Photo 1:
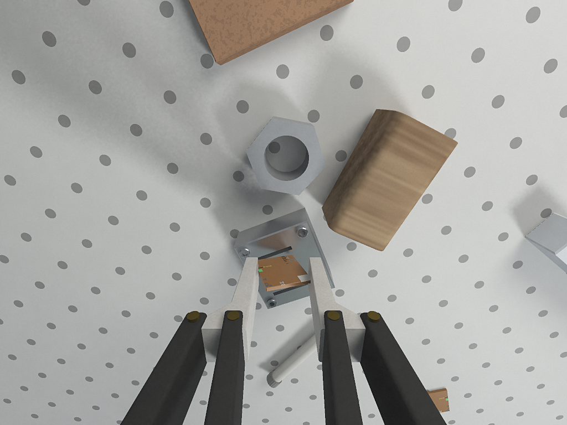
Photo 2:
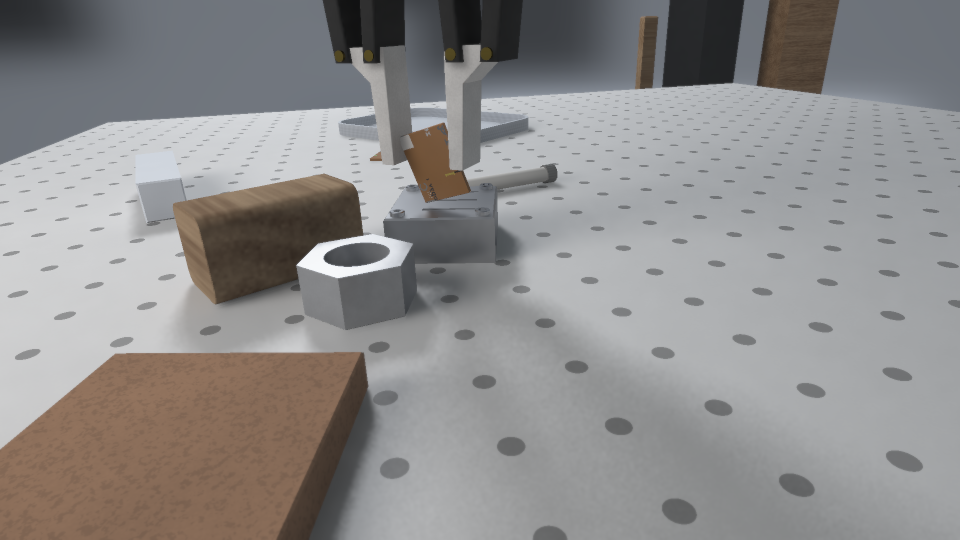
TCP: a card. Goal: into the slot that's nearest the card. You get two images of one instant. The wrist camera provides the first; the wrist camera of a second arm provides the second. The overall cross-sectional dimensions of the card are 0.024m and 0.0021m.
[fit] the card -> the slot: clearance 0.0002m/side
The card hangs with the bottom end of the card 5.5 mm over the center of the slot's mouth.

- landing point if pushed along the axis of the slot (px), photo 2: [448, 208]
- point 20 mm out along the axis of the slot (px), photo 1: [272, 273]

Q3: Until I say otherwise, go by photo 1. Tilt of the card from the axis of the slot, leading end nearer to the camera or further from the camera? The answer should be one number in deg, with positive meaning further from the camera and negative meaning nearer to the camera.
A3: 9
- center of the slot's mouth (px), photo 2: [448, 209]
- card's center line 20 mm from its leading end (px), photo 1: [282, 274]

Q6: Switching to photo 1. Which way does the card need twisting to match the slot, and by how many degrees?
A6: Counterclockwise, 22°

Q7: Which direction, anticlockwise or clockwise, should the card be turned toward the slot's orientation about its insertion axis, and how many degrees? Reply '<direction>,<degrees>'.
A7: anticlockwise,22
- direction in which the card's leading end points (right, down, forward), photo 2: [0.35, 0.86, 0.36]

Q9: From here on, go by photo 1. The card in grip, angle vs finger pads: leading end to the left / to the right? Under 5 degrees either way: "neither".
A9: left
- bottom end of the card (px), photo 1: [273, 258]

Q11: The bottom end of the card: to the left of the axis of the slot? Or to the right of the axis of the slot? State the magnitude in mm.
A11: 0 mm
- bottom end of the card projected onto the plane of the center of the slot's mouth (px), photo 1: [273, 254]

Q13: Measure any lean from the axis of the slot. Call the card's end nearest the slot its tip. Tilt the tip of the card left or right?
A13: Right

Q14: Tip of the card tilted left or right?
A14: Left
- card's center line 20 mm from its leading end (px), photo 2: [431, 156]
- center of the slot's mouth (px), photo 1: [273, 253]
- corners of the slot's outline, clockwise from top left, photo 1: [254, 258], [290, 245], [292, 249], [256, 261]
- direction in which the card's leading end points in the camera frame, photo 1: [-0.29, -0.25, 0.92]
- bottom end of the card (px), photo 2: [448, 197]

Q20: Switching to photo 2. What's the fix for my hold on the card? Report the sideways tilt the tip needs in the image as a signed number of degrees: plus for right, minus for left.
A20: -19°

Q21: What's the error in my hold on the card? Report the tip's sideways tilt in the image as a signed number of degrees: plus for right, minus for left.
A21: 19°
